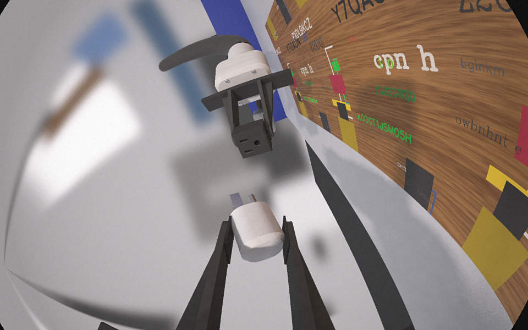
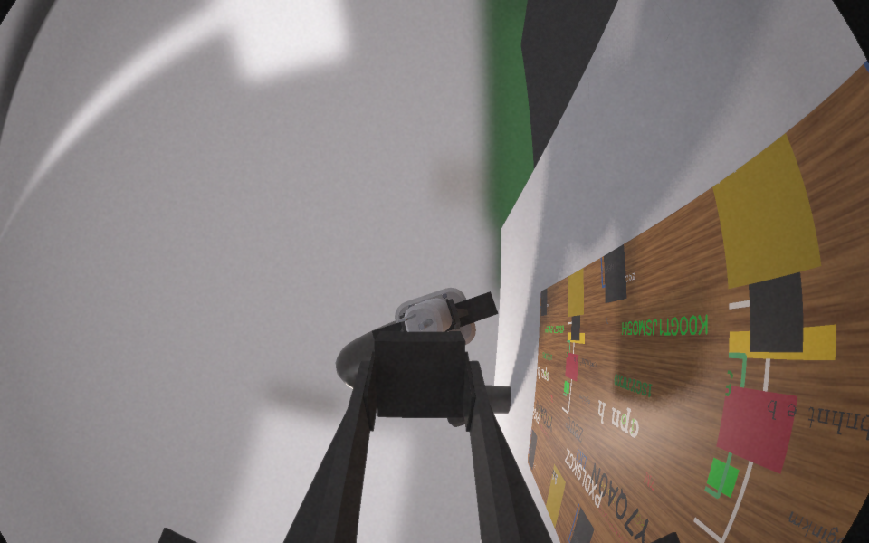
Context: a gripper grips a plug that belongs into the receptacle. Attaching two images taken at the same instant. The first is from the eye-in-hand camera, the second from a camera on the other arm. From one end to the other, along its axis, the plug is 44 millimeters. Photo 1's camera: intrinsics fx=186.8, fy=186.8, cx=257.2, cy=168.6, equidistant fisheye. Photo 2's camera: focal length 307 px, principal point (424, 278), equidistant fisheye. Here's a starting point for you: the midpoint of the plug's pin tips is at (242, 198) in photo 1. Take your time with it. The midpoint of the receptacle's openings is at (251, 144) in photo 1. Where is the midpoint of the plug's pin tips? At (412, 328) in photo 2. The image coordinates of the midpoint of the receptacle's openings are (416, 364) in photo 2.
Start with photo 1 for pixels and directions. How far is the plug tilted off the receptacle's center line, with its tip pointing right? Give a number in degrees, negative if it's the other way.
-19
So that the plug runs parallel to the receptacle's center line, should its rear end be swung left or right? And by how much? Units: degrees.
Left, 19°
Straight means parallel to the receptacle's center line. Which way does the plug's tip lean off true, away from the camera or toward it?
Away
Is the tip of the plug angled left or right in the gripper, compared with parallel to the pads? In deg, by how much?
Left, 20°
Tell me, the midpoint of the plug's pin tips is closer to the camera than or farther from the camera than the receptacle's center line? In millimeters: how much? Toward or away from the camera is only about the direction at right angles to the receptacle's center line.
Farther, 1.8 mm
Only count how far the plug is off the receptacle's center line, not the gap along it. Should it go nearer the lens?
Yes
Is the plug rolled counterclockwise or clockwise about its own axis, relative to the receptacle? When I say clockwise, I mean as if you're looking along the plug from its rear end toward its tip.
Clockwise
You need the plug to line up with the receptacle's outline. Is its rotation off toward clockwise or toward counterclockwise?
It's off toward clockwise.
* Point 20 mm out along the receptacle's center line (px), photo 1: (250, 157)
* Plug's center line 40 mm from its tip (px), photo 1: (262, 245)
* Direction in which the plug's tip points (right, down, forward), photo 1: [-0.33, -0.54, 0.77]
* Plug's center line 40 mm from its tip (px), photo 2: (433, 316)
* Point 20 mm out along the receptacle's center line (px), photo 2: (417, 350)
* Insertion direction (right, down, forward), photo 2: [0.00, 0.06, -1.00]
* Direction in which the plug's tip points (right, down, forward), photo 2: [-0.35, 0.07, -0.94]
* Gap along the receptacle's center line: 64.8 mm
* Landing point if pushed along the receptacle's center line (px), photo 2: (406, 364)
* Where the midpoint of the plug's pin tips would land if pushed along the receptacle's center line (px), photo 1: (247, 146)
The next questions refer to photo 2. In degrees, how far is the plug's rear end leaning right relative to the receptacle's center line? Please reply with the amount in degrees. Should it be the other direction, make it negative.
20
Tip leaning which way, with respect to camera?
Away from the camera.
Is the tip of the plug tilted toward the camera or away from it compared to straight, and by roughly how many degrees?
Away from the camera, 4°
